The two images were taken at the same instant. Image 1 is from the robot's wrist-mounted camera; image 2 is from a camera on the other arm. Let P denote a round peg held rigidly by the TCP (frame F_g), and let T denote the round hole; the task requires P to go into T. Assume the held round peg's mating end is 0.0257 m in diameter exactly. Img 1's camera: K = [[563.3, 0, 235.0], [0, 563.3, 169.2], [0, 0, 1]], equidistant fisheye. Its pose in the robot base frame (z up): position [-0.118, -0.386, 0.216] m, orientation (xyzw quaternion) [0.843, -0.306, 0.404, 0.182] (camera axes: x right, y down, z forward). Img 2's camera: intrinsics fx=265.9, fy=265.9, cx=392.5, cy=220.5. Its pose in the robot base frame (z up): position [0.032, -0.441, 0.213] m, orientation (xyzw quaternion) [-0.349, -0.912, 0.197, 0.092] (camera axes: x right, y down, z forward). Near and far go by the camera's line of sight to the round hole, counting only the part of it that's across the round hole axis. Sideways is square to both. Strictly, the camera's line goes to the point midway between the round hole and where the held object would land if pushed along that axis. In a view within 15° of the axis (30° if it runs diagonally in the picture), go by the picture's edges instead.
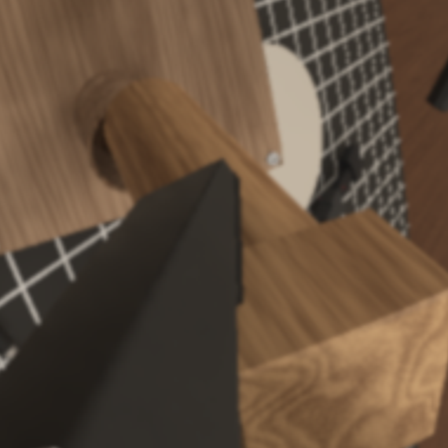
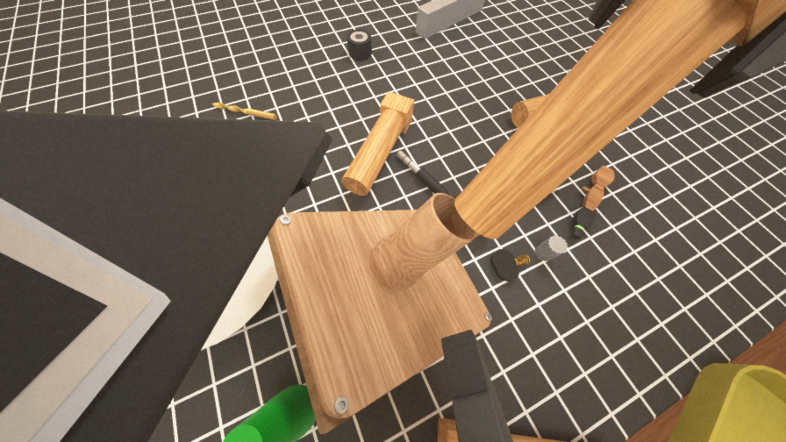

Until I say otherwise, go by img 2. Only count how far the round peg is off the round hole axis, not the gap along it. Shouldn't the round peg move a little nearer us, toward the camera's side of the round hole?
No
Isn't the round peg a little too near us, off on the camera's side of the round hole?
Yes
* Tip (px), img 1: (150, 123)
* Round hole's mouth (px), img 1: (137, 146)
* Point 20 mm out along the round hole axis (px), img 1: (149, 164)
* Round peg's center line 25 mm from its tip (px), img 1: (173, 157)
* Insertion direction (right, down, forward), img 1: [-0.31, -0.28, 0.91]
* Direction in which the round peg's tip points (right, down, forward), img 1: [-0.35, -0.39, 0.85]
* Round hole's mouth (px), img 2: (454, 216)
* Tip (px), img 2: (477, 216)
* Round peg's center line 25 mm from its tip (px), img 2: (519, 175)
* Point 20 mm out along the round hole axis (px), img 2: (484, 191)
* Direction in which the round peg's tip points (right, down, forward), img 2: [-0.49, 0.65, 0.58]
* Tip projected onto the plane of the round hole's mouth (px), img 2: (458, 231)
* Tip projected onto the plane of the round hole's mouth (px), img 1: (143, 115)
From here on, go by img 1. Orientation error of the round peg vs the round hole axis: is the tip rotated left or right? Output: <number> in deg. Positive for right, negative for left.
-2
